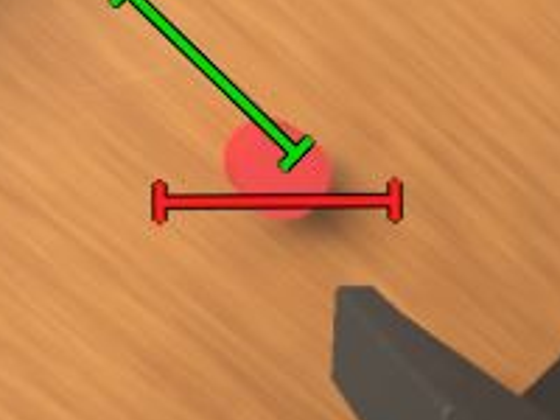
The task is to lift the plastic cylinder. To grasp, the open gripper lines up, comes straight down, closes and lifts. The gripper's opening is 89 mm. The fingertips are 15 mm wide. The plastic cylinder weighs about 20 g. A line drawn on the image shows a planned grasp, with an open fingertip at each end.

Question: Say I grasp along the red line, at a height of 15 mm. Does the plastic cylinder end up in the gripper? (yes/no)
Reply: yes
